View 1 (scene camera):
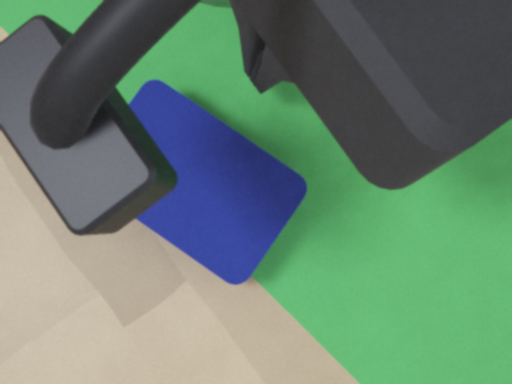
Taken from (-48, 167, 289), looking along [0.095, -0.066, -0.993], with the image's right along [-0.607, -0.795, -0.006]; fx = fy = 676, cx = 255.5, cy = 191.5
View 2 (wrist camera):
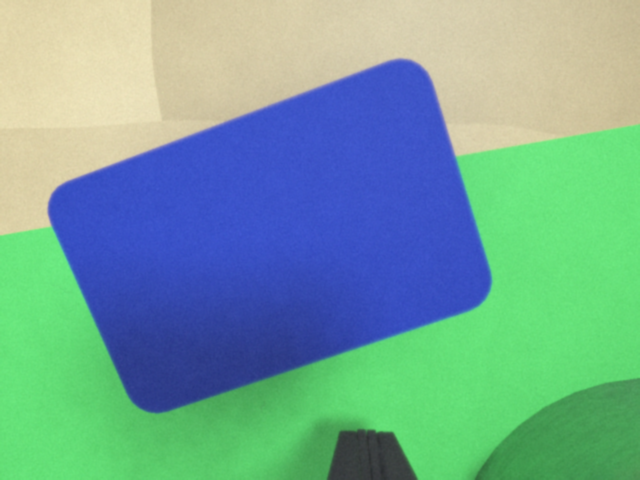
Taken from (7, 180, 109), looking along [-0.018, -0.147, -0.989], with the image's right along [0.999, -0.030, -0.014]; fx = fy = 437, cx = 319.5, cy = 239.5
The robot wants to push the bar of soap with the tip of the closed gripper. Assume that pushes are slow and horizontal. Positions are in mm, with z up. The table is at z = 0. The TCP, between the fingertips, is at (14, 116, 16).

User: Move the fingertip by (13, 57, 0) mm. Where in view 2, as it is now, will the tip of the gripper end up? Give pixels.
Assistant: (420, 207)

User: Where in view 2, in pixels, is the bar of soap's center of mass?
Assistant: (277, 238)

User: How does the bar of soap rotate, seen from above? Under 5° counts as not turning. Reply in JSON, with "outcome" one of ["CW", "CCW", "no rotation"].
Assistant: {"outcome": "CCW"}
